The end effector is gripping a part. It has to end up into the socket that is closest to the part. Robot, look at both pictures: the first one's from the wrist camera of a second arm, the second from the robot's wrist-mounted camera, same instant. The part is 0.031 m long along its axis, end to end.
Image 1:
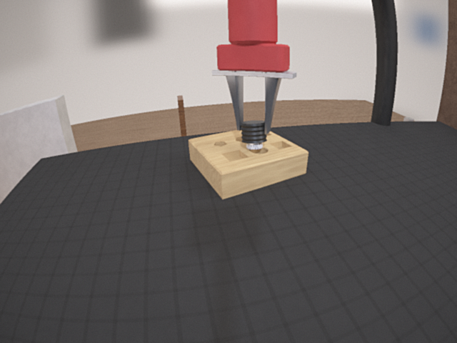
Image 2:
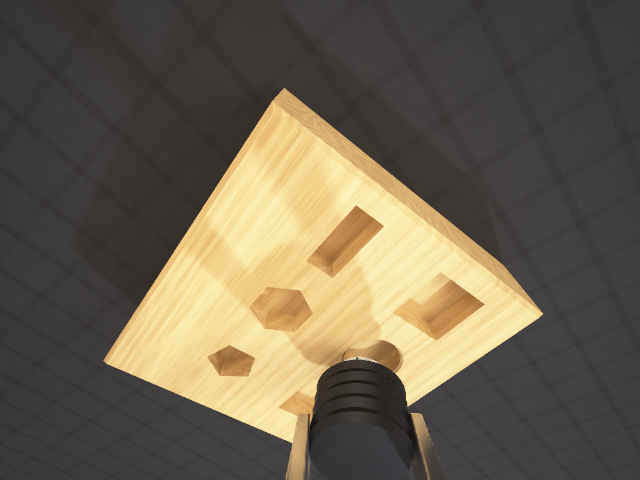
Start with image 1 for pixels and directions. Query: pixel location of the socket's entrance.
[259, 149]

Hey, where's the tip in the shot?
[254, 147]

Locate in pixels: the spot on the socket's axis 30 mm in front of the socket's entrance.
[259, 126]

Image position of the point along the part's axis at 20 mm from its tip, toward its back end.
[253, 131]

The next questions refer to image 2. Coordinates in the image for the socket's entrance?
[372, 361]

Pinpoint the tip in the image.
[360, 376]

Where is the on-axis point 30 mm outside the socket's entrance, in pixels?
[384, 442]

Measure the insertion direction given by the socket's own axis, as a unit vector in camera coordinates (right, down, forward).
[0.01, -0.50, 0.87]

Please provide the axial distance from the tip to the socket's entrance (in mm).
3.8

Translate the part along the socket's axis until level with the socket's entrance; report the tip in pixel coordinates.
[359, 368]

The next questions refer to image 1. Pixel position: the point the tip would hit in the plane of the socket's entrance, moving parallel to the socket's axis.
[254, 150]

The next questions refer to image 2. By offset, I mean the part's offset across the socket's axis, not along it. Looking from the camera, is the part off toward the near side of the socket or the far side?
Far side

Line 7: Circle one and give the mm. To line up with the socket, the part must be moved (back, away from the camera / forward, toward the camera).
Forward, toward the camera, 2.9 mm

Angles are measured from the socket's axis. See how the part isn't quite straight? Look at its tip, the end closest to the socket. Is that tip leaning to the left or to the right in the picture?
Right

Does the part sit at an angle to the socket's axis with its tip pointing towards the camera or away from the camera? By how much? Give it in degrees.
8° away

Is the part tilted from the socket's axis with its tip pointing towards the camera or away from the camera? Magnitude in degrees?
8° away
